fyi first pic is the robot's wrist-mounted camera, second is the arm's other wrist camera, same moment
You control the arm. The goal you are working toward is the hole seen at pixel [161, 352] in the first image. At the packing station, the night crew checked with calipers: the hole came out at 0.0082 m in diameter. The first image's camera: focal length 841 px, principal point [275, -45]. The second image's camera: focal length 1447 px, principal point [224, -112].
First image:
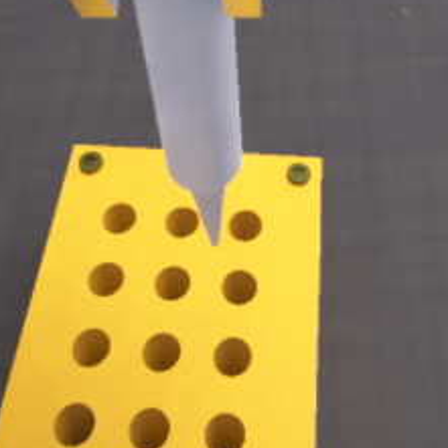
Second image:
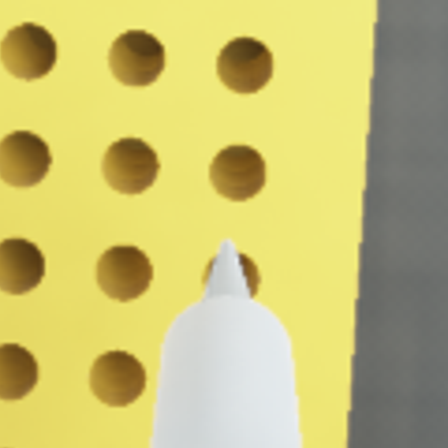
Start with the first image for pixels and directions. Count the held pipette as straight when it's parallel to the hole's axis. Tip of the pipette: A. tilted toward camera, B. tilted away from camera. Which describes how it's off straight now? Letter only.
B
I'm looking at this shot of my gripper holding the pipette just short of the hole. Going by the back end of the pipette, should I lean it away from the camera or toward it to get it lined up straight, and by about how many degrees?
Away from the camera, 2.9°
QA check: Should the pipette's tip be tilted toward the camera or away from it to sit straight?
The tip should be tilted 2.9° toward the camera.
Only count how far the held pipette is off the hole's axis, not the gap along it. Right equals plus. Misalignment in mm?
13.3 mm
